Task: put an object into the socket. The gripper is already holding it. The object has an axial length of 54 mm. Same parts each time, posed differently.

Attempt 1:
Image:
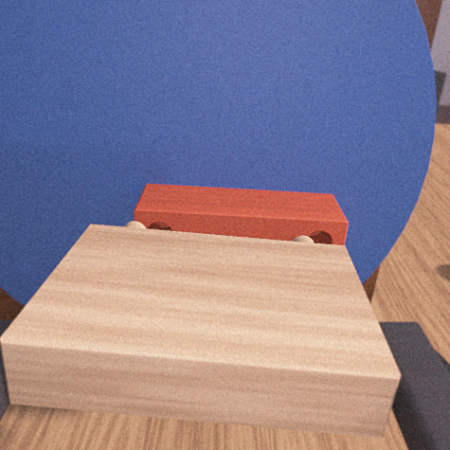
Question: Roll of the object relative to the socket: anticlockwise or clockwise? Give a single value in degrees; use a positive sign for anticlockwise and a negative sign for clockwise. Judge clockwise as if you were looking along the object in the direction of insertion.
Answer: -1
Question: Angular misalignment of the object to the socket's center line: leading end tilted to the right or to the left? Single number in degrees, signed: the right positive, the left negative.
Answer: +2
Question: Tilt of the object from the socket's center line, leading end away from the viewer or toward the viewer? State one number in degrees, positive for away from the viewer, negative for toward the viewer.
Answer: +2
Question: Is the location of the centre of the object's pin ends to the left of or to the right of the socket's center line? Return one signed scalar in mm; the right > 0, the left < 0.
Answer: -5.6
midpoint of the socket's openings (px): [239, 238]
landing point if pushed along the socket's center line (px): [218, 230]

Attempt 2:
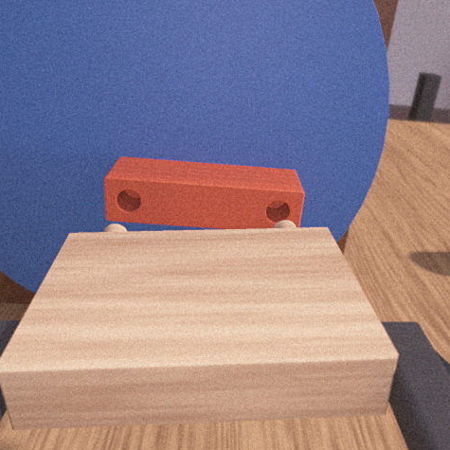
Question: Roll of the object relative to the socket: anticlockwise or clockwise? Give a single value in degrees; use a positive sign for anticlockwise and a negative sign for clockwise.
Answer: +4
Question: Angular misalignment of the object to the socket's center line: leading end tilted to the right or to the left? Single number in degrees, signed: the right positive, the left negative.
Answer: -3
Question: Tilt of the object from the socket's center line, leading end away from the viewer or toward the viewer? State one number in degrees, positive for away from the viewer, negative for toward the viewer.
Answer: 0
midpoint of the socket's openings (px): [203, 206]
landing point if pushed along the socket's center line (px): [203, 206]

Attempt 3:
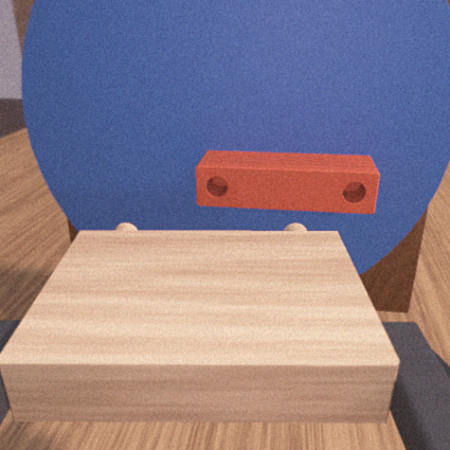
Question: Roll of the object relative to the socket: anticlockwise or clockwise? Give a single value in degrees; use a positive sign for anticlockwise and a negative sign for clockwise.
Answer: 0
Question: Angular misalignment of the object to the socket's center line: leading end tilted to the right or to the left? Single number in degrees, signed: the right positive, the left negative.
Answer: -8
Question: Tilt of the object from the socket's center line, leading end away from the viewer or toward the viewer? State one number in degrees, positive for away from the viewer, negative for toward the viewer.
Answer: 0
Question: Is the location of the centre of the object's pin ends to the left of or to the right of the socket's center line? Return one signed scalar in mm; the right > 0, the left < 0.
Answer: -17.5
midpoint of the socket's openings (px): [284, 190]
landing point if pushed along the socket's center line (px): [227, 189]

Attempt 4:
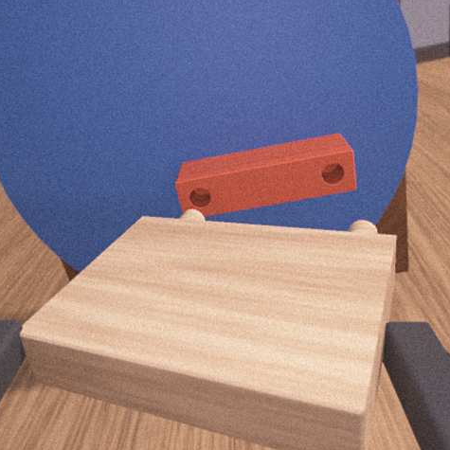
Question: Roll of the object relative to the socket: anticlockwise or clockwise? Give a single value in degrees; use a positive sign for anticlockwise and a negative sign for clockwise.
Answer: -4
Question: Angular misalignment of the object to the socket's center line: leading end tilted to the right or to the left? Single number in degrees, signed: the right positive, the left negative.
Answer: +22
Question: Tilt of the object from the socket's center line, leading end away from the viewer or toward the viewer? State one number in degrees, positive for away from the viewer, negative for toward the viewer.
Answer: -1
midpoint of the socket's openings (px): [265, 186]
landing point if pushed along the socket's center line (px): [264, 173]

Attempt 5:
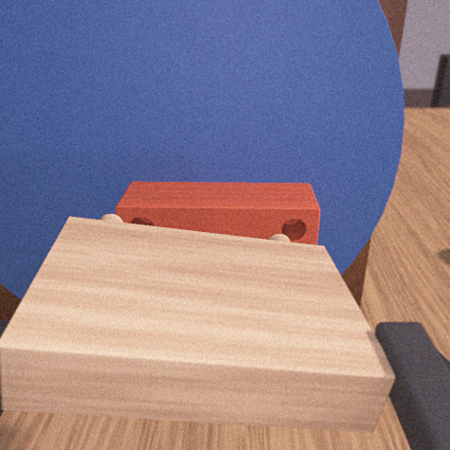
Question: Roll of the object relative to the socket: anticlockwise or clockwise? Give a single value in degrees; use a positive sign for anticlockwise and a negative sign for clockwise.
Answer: -10
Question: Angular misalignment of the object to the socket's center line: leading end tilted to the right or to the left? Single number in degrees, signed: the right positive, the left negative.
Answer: -6
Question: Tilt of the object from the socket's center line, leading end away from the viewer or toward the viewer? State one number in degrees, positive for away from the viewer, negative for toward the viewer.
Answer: +2
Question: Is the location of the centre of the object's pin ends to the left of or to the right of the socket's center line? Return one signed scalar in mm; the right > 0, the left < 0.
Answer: -5.3
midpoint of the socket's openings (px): [217, 229]
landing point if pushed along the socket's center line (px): [200, 216]

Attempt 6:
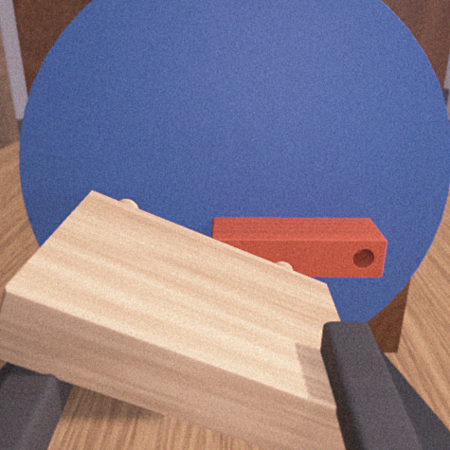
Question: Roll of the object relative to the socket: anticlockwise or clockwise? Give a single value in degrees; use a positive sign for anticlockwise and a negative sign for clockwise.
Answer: -23
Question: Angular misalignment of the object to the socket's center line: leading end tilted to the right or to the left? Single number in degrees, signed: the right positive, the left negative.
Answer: 0
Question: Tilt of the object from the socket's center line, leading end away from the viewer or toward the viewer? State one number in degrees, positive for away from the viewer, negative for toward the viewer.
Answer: 0
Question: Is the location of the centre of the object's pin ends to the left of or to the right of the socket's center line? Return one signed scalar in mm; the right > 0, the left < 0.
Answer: -25.7
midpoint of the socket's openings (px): [297, 258]
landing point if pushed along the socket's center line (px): [209, 205]

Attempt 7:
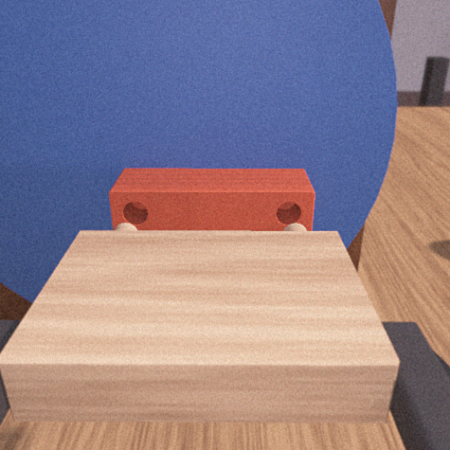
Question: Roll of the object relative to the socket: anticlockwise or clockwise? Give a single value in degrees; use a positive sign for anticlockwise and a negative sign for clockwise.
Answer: 0
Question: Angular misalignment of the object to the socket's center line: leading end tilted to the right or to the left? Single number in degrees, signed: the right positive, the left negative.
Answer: 0
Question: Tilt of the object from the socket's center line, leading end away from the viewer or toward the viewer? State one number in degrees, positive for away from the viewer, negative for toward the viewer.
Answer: 0
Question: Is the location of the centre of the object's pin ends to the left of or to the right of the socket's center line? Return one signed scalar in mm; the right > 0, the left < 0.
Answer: 0.0
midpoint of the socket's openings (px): [212, 213]
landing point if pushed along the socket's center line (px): [212, 213]

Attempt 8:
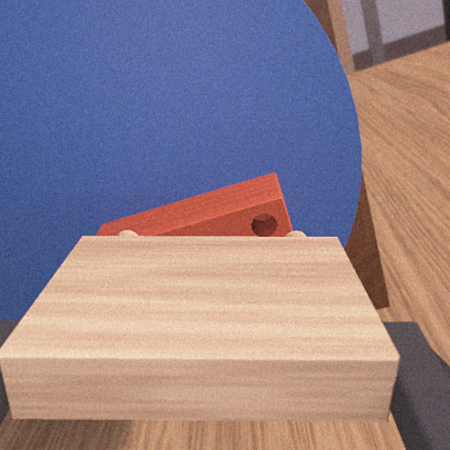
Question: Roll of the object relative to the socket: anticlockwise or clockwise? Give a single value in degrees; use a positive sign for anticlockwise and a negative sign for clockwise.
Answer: -18
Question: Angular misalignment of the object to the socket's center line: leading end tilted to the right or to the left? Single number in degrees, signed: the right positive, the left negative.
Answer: +1
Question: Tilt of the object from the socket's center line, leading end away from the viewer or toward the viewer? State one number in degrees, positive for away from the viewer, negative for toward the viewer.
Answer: +3
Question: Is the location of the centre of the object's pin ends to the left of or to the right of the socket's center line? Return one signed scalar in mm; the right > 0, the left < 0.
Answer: +5.9
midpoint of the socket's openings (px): [188, 248]
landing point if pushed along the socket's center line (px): [212, 232]
